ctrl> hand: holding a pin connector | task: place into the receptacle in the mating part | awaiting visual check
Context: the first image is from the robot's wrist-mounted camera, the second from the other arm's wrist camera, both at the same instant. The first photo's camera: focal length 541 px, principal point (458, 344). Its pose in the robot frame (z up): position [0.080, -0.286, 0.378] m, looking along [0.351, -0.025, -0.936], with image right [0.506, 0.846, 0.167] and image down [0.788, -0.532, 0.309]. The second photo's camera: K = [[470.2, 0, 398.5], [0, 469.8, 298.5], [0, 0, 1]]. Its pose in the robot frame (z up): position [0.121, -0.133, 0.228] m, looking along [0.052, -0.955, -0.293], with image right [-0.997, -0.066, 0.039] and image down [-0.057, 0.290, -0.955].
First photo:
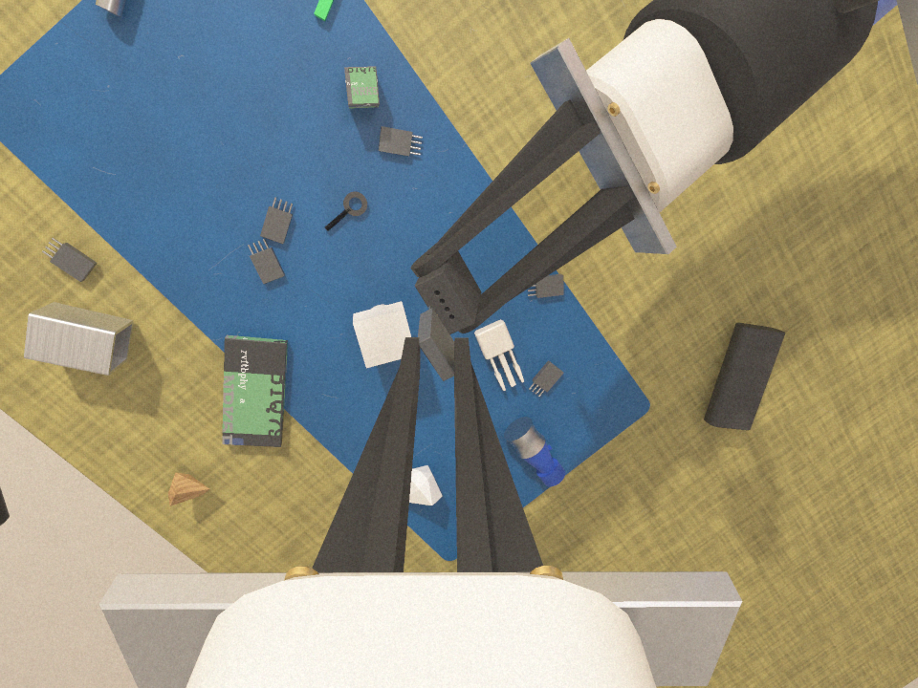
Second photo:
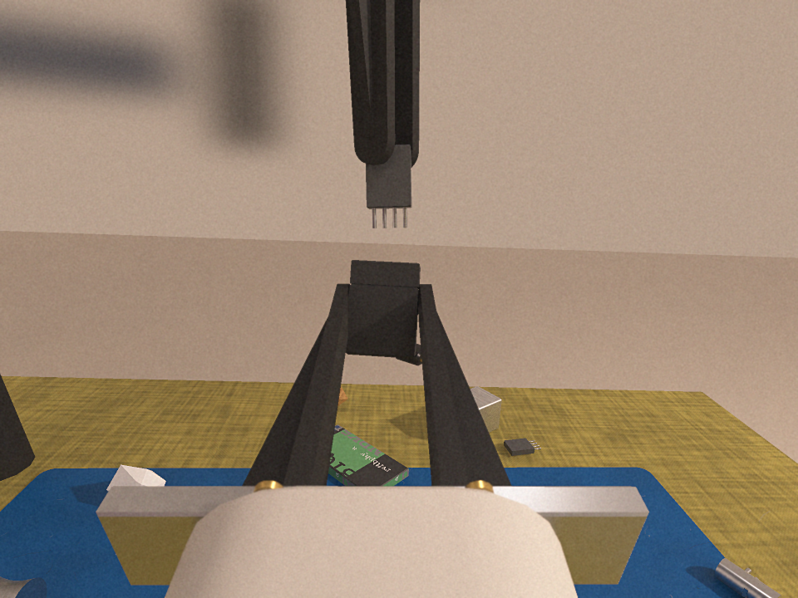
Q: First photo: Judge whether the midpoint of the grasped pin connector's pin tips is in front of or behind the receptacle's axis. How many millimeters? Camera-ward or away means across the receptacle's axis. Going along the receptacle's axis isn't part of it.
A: 0.1 mm in front
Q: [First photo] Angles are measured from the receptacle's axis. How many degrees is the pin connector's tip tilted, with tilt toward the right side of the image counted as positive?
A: -8°
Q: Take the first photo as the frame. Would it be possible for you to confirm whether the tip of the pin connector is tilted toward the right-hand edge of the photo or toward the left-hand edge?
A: It is tilted toward the left-hand edge.
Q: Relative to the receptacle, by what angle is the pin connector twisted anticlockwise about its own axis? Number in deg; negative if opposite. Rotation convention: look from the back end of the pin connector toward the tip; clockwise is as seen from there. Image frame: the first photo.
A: 0
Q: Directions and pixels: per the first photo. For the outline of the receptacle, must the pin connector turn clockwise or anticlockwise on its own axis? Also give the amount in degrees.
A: 0°
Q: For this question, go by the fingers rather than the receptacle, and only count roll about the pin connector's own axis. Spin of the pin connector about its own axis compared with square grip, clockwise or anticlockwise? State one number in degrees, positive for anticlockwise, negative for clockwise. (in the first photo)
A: +30
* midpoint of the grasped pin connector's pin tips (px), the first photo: (438, 319)
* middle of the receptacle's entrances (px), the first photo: (444, 305)
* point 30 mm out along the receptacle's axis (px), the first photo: (430, 345)
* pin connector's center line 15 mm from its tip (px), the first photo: (437, 340)
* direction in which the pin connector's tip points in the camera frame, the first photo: [-0.01, -0.47, 0.88]
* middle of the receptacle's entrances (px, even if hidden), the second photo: (387, 263)
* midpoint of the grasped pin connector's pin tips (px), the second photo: (389, 228)
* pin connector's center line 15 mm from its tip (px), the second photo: (388, 183)
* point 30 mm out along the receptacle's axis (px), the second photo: (392, 176)
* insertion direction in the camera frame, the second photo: [-0.06, 1.00, -0.04]
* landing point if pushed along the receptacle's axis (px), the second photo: (387, 263)
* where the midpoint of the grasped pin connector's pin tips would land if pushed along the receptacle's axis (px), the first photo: (444, 305)
